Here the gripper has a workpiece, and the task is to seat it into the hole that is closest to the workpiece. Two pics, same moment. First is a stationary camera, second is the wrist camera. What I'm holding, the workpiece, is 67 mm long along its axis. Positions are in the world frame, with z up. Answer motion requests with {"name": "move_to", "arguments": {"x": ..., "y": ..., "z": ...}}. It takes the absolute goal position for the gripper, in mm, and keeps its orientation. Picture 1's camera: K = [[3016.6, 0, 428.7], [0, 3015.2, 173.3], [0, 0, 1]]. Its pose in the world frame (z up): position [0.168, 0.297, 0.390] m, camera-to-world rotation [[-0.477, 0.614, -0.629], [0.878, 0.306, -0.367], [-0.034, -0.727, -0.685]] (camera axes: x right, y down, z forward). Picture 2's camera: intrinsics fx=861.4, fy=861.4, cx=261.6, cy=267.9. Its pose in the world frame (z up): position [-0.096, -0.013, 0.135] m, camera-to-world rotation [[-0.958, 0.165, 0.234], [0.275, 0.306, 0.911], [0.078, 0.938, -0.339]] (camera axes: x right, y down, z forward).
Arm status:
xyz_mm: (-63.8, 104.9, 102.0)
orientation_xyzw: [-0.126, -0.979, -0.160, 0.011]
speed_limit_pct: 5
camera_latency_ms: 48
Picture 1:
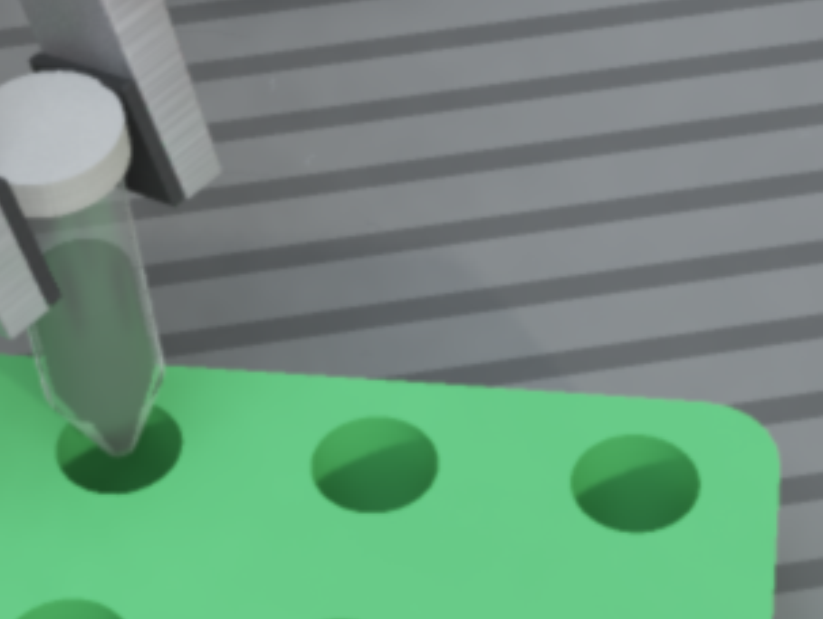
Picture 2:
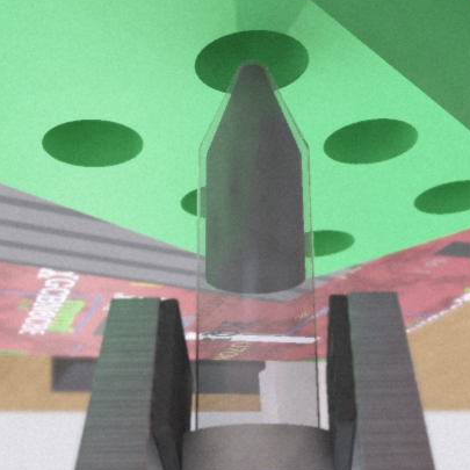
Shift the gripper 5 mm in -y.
{"name": "move_to", "arguments": {"x": -63.8, "y": 99.9, "z": 102.0}}
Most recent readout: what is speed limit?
5%
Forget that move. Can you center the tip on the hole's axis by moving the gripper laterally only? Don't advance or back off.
{"name": "move_to", "arguments": {"x": -63.8, "y": 104.7, "z": 102.0}}
